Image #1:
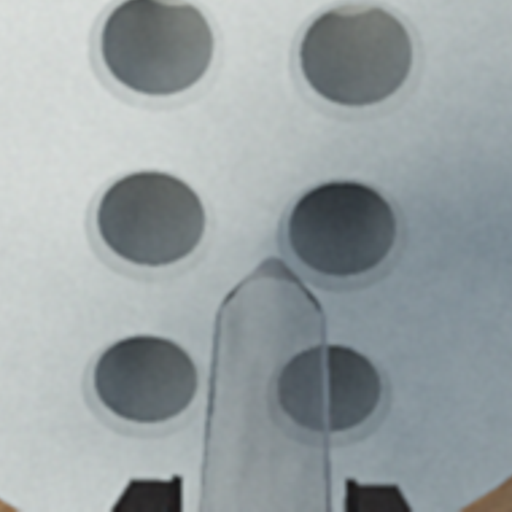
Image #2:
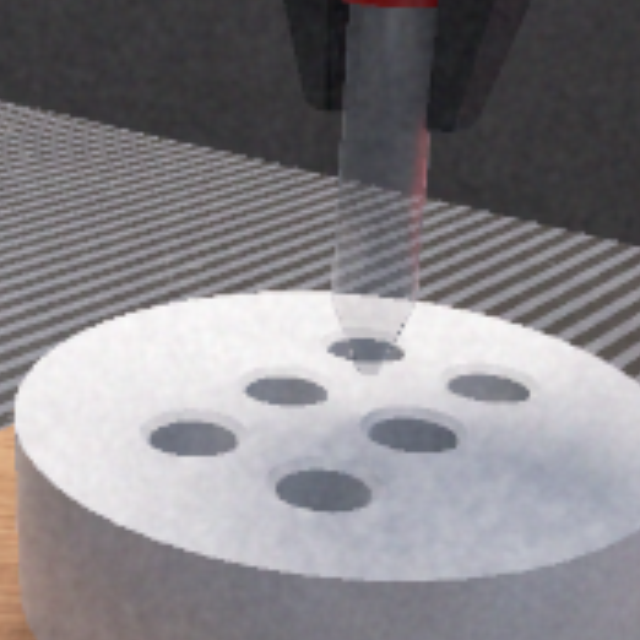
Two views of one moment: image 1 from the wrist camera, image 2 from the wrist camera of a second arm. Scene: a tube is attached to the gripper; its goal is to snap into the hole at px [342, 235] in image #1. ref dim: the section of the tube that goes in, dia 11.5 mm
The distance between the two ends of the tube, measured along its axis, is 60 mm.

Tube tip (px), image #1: (272, 267)
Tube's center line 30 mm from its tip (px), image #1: (266, 461)
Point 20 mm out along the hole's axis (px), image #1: (349, 345)
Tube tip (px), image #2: (367, 371)
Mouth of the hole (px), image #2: (413, 428)
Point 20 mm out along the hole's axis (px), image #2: (426, 294)
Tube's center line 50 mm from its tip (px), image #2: (395, 10)
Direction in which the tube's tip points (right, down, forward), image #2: [-0.01, 0.92, 0.39]
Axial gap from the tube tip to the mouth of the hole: 6.5 mm
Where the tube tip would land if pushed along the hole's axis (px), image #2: (364, 413)
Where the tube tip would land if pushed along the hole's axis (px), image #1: (273, 235)
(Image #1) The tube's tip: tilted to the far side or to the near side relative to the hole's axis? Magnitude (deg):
0°
